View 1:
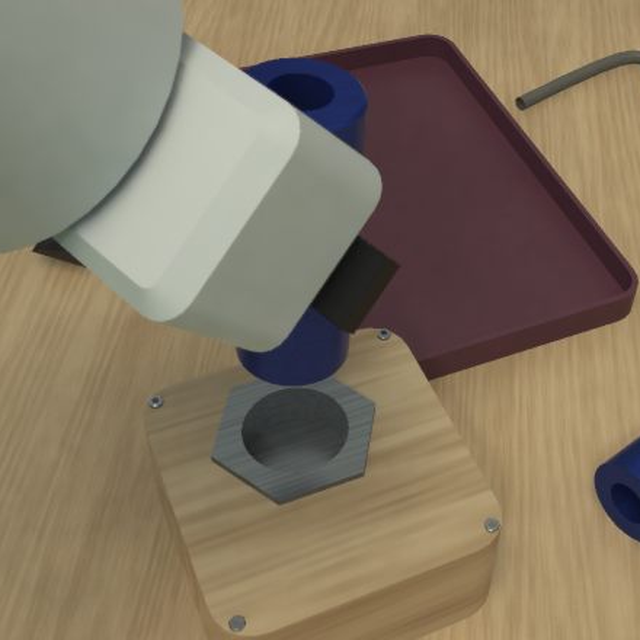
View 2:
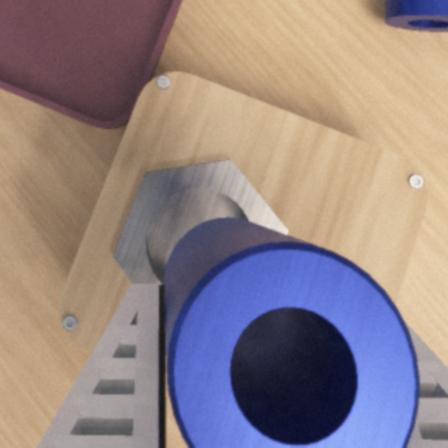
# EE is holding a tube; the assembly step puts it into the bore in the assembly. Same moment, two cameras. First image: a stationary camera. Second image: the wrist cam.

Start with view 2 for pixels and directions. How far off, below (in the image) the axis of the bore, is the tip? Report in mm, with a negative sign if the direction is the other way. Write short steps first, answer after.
Tip at [229, 285], bore at [200, 243]
Gap along the axis ≈ 43.4 mm
Pushed straight in, it lands at [215, 254]
Its miss has a component of 10.8 px down in the image
Scale that way ≈ 3.6 px/mm
Offset = 10.8 / 3.6 = 3.0 mm
Answer: 3.0

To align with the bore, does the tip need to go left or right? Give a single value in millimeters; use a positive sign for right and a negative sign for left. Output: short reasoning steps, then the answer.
Tip at [229, 285], bore at [200, 243]
Gap along the axis ≈ 43.4 mm
Pushed straight in, it lands at [215, 254]
Its miss has a component of 14.7 px right
Scale that way ≈ 3.47 px/mm
Offset = 14.7 / 3.47 = 4.2 mm
Answer: -4.2

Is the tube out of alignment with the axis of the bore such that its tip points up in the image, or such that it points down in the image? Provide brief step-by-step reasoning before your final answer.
Tip at [229, 285]
50 mm back along its center line: [259, 326]
If it were straight, that would be at [259, 349]
The difference has a component of 22.6 px up in the image
At about 6.73 px/mm, that's 22.6 / 6.73 = 3.4 mm
Its tail end leans asin(3.4 / 50) = 4° that way, so its tip points down in the image
Answer: Down
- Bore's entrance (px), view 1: [295, 428]
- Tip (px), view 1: [292, 345]
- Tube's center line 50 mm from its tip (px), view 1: [297, 198]
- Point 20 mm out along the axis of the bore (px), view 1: [293, 385]
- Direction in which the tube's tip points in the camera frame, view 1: [-0.15, 0.73, 0.67]
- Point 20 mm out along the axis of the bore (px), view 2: [204, 254]
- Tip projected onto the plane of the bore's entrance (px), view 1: [297, 442]

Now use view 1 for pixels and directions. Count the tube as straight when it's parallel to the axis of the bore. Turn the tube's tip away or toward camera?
away

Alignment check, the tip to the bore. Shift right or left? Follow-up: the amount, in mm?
Left, 0.4 mm
